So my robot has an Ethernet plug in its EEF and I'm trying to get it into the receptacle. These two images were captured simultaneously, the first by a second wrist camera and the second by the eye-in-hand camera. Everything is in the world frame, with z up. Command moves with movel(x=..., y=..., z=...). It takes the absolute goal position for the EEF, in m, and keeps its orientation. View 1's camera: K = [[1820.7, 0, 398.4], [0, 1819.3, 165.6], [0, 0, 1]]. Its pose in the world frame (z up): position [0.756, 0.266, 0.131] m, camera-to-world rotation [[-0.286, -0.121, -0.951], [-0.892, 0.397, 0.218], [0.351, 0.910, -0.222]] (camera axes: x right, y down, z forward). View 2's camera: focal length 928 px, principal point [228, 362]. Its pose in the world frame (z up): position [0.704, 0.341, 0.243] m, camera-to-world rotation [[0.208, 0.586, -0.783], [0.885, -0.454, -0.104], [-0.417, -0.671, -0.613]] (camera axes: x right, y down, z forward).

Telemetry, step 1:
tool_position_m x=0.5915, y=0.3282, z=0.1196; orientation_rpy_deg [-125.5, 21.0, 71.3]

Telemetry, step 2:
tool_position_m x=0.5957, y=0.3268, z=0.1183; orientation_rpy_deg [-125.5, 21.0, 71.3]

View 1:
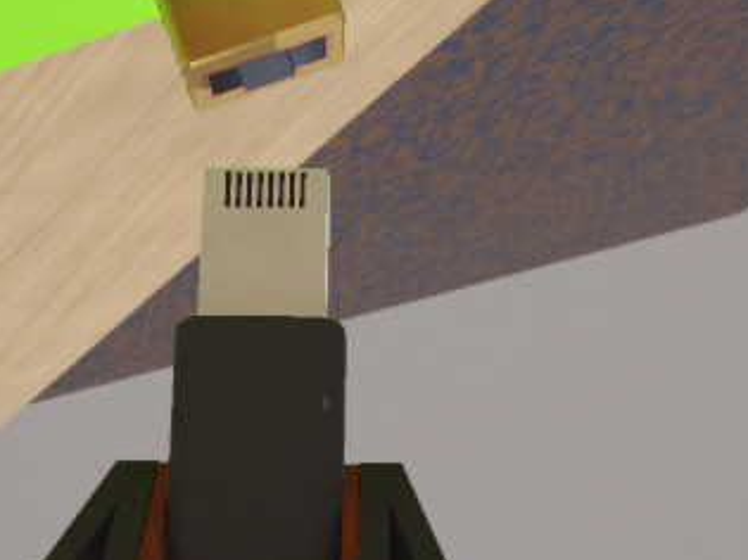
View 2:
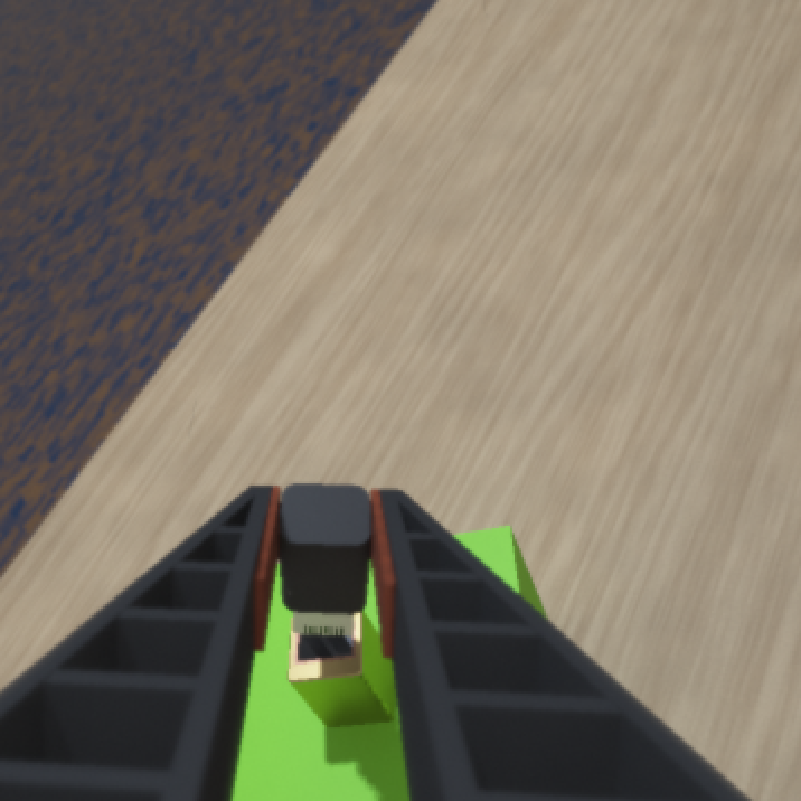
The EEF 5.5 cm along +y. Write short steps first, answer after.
Now at x=0.5957, y=0.3268, z=0.1183
Move by x=0.0000, y=0.0550, z=0.0000
x: 0.5957 + 0.0000 = 0.5957
y: 0.3268 + 0.0550 = 0.3818
z: 0.1183 + 0.0000 = 0.1183
=> movel(x=0.5957, y=0.3818, z=0.1183)
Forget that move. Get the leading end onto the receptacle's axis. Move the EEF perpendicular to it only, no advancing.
movel(x=0.5932, y=0.3236, z=0.1183)
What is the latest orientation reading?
[-125.5, 21.0, 71.3]
